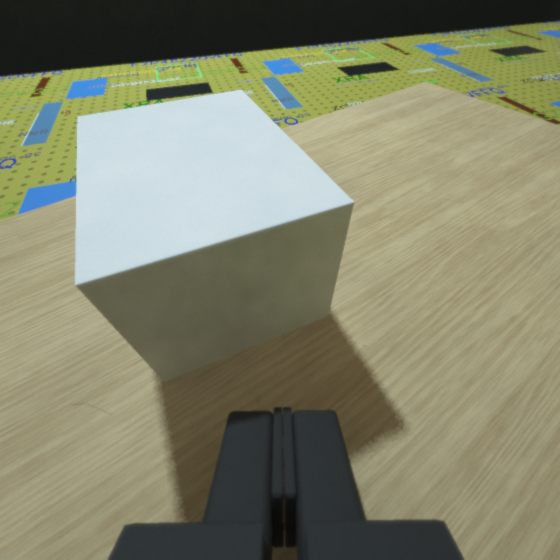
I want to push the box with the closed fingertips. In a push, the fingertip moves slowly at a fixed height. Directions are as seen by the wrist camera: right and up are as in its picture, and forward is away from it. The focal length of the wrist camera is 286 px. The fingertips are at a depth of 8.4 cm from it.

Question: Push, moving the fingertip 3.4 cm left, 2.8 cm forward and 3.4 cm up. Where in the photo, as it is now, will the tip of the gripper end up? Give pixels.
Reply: (196, 302)

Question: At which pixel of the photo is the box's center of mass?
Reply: (207, 219)

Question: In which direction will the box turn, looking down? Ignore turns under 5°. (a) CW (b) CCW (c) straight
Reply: a
